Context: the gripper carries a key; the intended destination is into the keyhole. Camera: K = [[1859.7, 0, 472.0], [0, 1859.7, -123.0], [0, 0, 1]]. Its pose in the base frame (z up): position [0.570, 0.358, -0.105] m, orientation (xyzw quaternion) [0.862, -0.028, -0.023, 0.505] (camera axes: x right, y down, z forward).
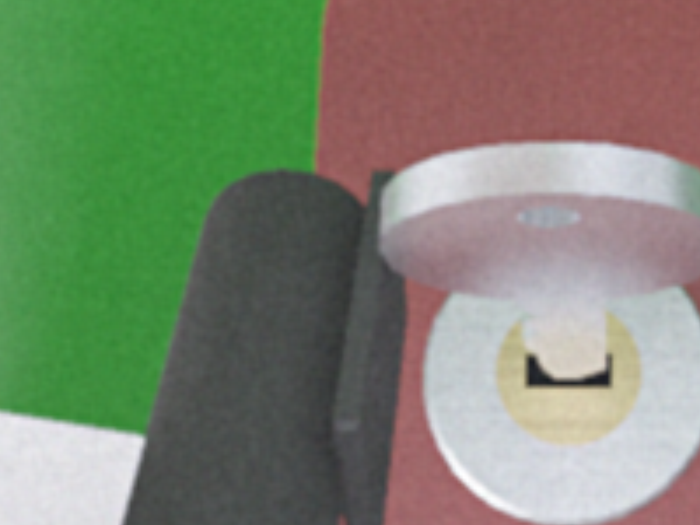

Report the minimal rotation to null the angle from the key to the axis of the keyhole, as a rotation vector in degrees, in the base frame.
[0, 0, 0]
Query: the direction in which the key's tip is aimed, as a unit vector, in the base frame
[0.00, -1.00, 0.00]
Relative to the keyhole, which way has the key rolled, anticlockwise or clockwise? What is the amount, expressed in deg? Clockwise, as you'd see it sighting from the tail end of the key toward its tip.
0°
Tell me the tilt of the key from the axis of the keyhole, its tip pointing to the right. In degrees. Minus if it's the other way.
0
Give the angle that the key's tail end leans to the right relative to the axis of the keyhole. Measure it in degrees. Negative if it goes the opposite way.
0
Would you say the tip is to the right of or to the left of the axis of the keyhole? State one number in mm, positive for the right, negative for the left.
-0.1
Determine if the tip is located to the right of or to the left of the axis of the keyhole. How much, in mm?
Left, 0.1 mm
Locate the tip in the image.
(566, 363)
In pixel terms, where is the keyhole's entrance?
(568, 371)
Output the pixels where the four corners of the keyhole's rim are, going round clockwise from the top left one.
(525, 354), (611, 353), (612, 388), (525, 389)
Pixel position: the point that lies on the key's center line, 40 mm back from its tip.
(550, 207)
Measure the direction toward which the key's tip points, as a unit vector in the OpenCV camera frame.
[0.07, 0.49, 0.87]
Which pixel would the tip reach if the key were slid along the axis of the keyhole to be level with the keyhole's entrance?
(567, 370)
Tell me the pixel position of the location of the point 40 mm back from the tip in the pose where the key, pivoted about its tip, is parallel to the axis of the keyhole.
(550, 209)
